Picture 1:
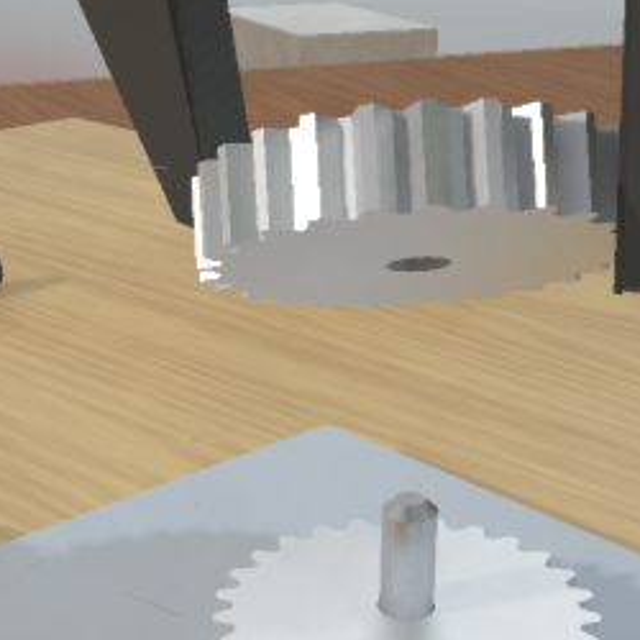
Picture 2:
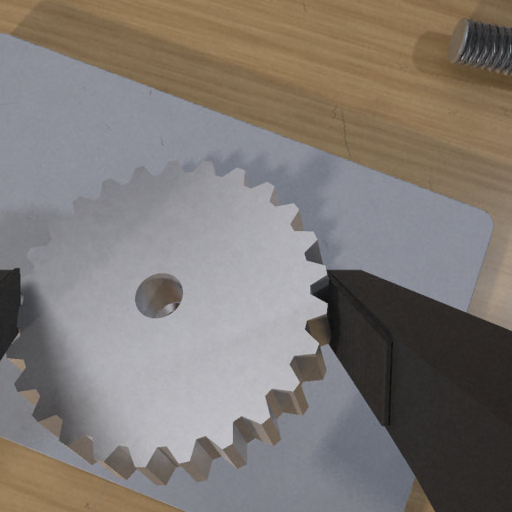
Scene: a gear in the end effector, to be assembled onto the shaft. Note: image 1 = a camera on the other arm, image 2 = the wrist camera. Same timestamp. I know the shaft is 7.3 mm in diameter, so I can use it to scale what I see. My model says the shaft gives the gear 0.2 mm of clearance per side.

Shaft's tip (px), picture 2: (175, 320)
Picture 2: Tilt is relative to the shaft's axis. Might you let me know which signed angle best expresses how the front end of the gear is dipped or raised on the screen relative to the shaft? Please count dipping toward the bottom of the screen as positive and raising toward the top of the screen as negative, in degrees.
+25°
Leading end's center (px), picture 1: (418, 264)
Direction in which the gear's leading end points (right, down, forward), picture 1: [0.06, 1.00, 0.00]
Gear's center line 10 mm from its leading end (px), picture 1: (413, 179)
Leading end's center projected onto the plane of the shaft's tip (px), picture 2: (174, 321)
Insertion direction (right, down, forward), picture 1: [-0.02, 0.87, 0.49]
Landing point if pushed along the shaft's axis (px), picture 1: (409, 498)
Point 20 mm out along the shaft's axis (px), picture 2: (176, 321)
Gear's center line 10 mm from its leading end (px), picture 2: (159, 296)
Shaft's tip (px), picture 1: (410, 498)
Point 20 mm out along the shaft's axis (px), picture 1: (416, 350)
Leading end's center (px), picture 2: (176, 322)
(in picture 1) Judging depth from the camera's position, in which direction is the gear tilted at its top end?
Away from the camera's position
